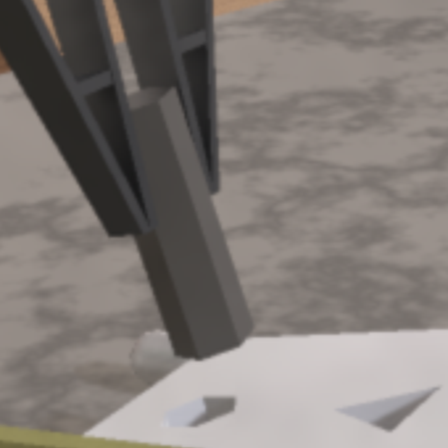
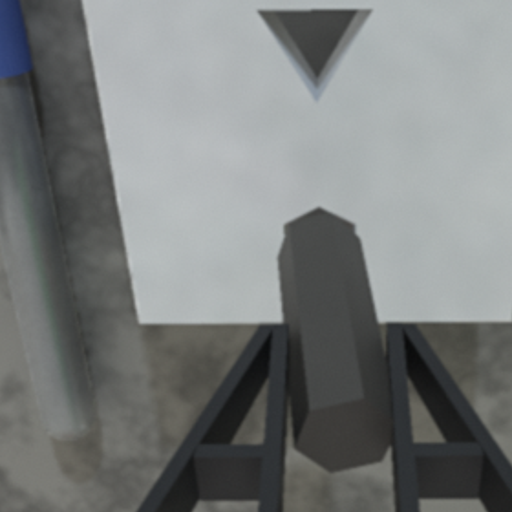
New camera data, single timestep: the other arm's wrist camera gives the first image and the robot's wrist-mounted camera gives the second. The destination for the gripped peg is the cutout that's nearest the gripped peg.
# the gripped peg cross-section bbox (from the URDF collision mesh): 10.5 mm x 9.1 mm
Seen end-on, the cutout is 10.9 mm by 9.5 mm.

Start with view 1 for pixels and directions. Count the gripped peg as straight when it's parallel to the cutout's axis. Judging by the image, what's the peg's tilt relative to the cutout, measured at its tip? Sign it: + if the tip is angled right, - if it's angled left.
4°
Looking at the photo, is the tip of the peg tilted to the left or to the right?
To the right.
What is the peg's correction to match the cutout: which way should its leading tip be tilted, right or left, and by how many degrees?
Left, 4 degrees
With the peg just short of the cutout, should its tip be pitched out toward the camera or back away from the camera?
Out toward the camera
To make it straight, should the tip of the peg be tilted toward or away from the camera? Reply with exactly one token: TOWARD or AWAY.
TOWARD
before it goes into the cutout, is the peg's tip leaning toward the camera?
no
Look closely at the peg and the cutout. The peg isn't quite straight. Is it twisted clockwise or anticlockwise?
clockwise
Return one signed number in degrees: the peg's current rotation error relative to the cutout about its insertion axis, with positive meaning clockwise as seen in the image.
18
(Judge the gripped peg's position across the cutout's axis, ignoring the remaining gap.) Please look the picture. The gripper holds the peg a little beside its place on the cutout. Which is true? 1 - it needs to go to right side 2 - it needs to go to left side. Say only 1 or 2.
2
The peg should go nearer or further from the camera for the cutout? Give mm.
Further, 3.4 mm.
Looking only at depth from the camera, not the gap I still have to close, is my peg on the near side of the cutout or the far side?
It's on the near side.
